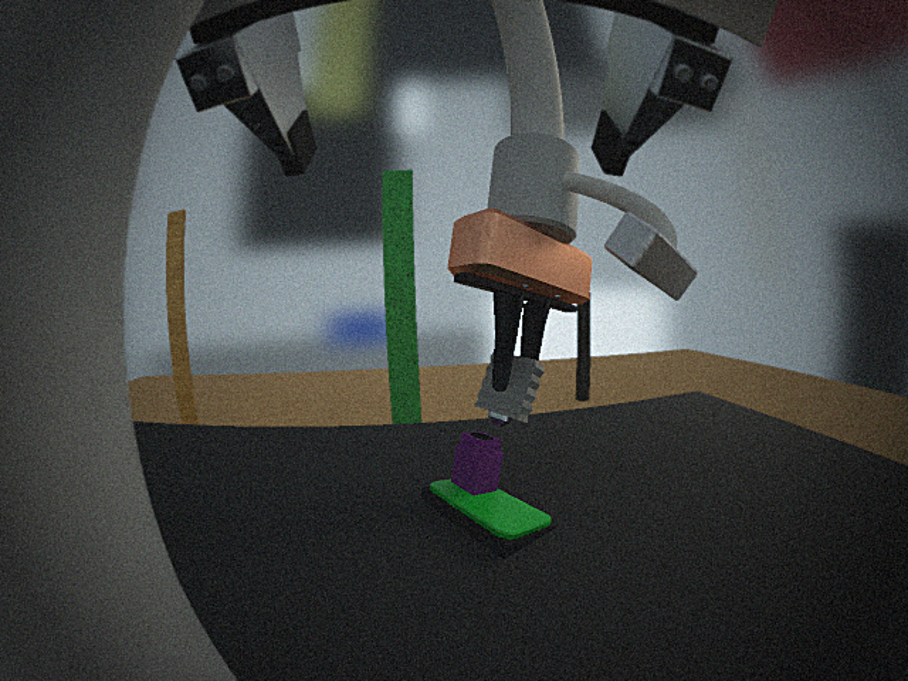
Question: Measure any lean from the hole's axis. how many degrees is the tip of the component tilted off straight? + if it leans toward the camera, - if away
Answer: +10°
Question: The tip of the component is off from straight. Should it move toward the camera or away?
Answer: away
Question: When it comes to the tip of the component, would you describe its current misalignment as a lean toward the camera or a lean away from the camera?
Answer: Toward
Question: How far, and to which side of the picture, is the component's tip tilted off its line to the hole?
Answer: 10° to the left
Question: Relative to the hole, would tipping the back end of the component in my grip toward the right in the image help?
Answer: No
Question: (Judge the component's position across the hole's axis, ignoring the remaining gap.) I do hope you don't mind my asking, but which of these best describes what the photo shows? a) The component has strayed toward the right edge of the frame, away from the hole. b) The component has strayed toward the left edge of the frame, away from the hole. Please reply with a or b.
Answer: a
